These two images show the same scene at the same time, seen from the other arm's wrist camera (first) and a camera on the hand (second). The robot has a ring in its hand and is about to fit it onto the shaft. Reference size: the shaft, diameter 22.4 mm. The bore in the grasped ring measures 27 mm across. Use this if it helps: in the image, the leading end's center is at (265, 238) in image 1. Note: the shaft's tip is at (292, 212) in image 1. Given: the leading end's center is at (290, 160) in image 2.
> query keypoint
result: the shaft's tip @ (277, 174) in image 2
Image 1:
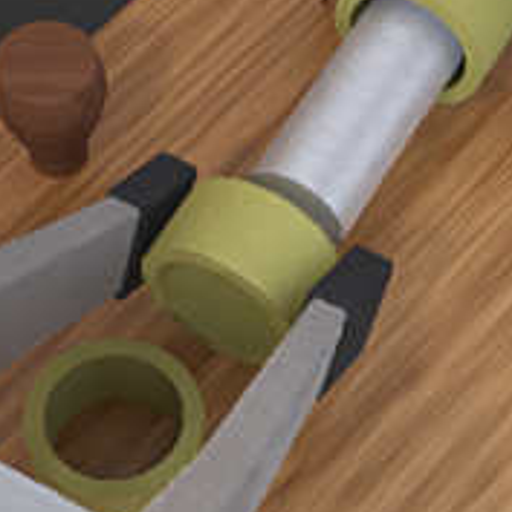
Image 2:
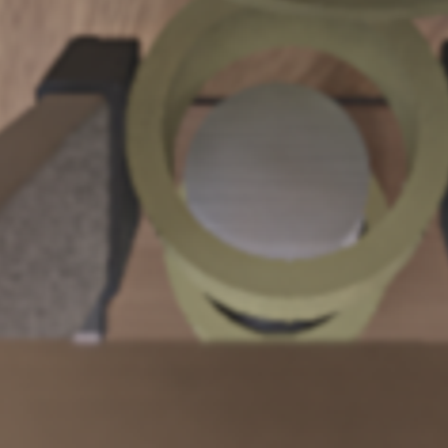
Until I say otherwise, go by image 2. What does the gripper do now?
It's lined up and straight, so push it straight on.
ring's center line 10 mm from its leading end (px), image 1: (240, 275)
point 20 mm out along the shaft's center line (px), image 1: (241, 287)
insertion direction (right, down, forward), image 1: [0.51, -0.77, 0.39]
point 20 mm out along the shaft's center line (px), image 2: (275, 136)
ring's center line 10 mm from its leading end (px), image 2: (290, 141)
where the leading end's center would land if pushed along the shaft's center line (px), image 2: (290, 174)
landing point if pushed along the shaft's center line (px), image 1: (285, 208)
